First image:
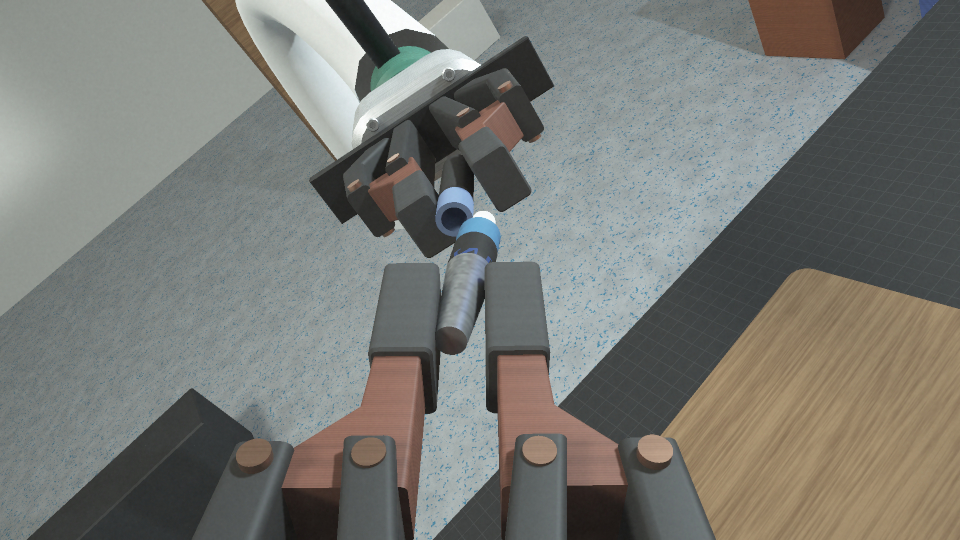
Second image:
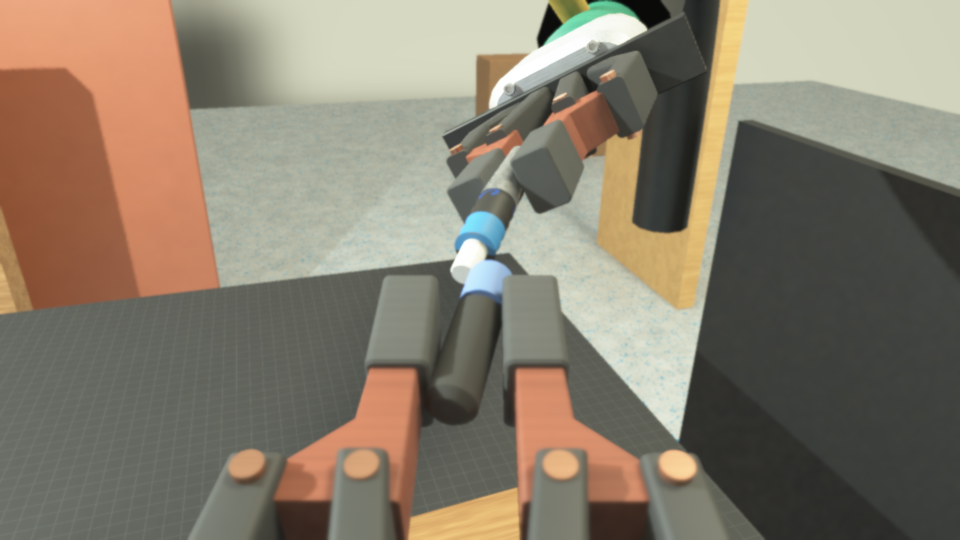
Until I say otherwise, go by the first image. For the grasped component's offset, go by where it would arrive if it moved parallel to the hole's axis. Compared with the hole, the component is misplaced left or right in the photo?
Right

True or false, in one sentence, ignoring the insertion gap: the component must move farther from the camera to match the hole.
True, it must move farther from the camera.

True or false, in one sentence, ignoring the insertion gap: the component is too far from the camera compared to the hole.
False, it is not too far from the camera.

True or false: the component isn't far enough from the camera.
True

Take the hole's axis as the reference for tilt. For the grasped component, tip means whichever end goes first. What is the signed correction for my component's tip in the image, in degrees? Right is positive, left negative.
-7°

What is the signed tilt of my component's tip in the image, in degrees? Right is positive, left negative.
7°
